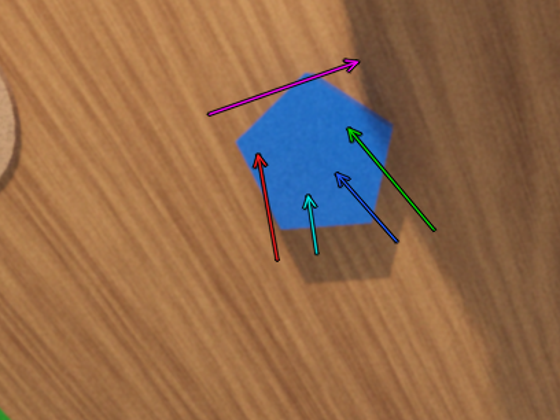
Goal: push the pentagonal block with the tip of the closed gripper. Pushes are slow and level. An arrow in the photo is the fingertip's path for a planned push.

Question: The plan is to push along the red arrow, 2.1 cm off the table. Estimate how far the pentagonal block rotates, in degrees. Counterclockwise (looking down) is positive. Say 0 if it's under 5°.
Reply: -38
